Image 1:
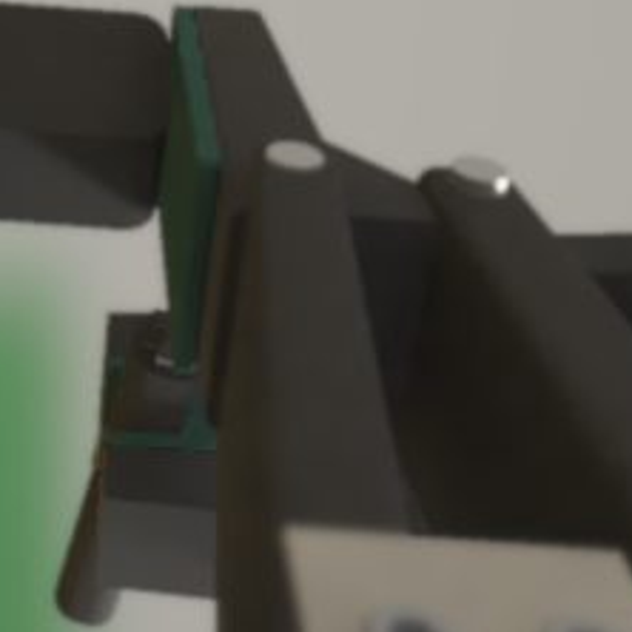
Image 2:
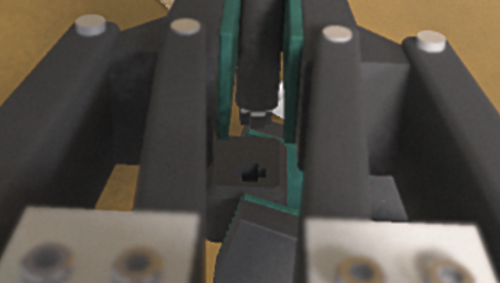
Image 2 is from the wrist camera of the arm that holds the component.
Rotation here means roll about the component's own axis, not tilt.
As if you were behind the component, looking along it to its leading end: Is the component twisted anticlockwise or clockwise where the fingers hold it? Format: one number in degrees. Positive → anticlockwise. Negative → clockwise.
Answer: +10.2

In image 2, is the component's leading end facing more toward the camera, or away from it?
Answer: away

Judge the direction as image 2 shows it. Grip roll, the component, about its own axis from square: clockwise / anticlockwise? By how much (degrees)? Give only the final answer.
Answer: anticlockwise, 10.2°
